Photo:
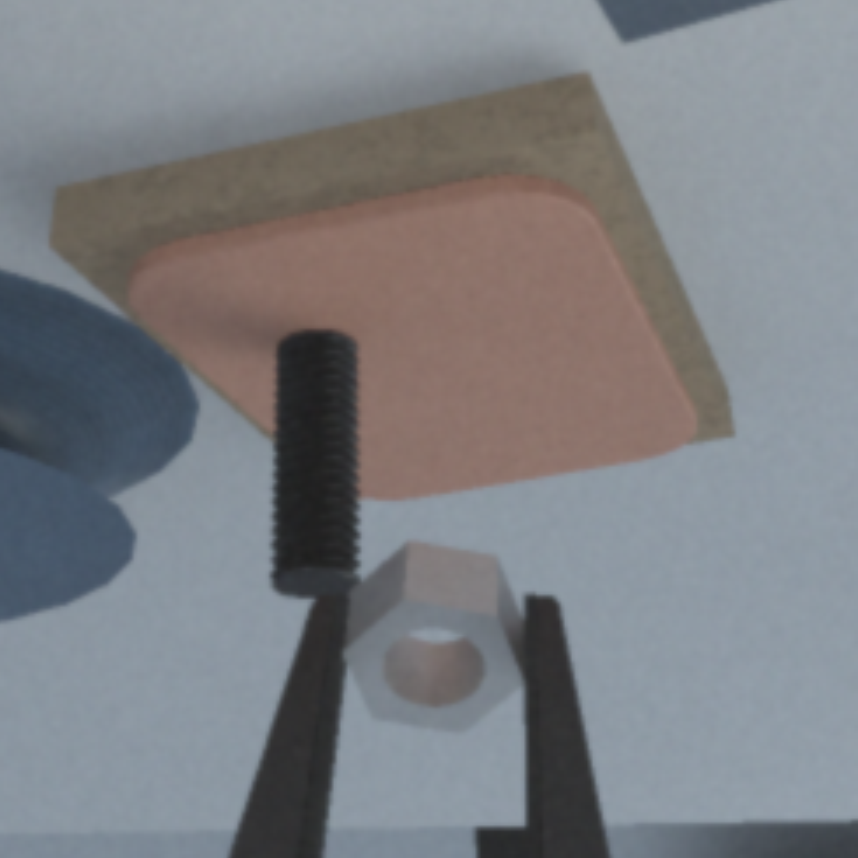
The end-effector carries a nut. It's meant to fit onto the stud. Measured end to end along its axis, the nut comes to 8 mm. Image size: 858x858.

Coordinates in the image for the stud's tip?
[315, 586]
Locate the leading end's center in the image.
[437, 604]
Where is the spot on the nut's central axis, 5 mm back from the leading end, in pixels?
[435, 641]
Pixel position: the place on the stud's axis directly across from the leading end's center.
[315, 629]
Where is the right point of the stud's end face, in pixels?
[359, 584]
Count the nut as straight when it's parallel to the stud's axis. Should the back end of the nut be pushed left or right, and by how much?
Right, 5°
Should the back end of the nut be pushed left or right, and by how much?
Right, 5°
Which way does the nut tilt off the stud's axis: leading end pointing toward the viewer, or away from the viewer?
away
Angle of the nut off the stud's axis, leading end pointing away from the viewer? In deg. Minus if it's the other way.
30
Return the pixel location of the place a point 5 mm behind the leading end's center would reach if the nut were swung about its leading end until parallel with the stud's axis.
[439, 655]
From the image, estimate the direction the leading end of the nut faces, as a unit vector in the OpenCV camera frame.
[0.00, -0.40, 0.92]
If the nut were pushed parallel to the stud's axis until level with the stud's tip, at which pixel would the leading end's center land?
[435, 560]
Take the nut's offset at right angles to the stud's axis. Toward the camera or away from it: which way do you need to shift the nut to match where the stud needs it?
Away
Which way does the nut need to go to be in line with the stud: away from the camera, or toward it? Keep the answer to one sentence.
It needs to go away from the camera.
